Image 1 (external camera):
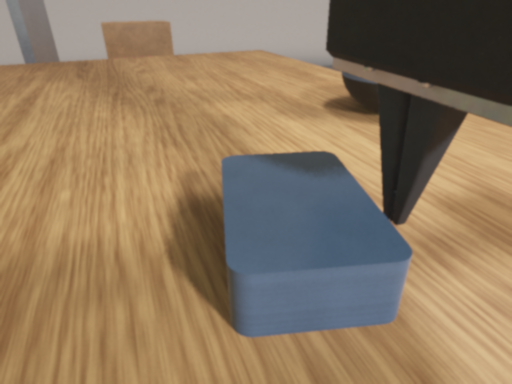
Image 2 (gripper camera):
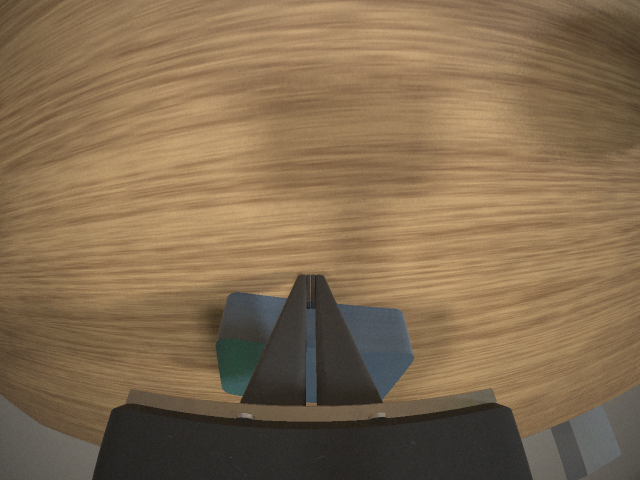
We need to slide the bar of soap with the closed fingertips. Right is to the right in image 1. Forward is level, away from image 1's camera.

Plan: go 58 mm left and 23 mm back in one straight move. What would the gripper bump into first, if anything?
The bar of soap
